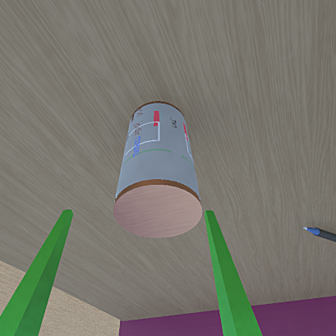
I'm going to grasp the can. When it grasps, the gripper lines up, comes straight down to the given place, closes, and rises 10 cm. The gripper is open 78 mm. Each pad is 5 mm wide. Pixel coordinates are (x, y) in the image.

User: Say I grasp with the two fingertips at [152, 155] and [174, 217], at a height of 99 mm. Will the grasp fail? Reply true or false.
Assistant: false
